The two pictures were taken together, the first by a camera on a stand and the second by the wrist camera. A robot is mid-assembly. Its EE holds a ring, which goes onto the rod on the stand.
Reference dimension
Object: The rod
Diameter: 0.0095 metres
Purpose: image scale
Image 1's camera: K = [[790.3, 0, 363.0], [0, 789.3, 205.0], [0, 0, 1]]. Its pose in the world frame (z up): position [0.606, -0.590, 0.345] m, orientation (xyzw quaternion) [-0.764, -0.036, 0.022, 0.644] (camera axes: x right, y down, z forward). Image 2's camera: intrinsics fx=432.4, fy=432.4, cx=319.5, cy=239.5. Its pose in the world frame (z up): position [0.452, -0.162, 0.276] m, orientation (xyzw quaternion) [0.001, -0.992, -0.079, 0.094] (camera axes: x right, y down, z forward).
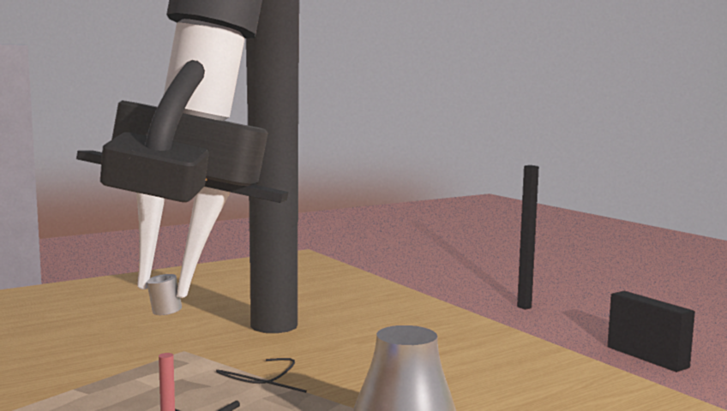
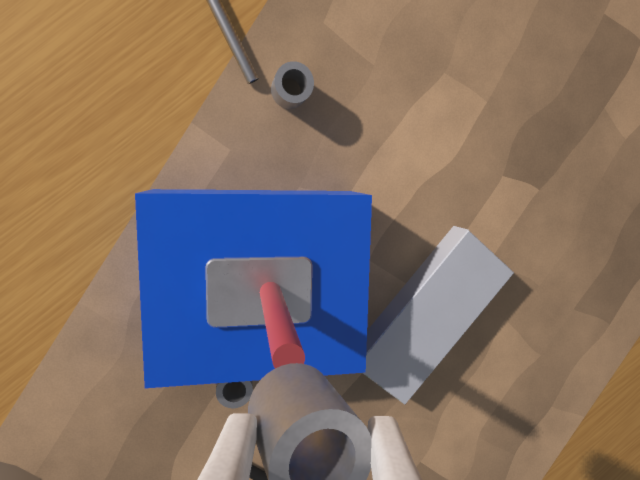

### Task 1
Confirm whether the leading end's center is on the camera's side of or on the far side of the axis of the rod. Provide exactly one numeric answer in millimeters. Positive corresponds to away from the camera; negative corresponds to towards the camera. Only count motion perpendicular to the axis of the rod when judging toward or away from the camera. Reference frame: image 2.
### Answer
-5.0
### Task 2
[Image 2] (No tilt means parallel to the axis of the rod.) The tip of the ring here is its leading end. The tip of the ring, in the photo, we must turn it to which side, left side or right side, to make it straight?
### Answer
right
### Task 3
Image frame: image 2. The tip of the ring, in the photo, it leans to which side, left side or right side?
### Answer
left
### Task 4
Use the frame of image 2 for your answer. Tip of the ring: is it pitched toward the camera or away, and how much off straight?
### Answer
Away, 2°
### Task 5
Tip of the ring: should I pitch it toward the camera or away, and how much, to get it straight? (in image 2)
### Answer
Toward, 2°
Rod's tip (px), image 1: [165, 355]
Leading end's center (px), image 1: [167, 310]
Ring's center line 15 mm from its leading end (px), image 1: [163, 288]
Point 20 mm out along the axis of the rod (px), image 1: [165, 326]
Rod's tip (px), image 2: [288, 359]
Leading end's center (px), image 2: [291, 404]
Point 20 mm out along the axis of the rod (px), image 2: [298, 393]
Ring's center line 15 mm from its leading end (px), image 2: [311, 442]
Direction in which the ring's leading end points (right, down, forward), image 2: [-0.31, -0.09, 0.94]
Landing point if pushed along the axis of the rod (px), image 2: [277, 345]
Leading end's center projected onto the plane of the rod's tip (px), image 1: [168, 357]
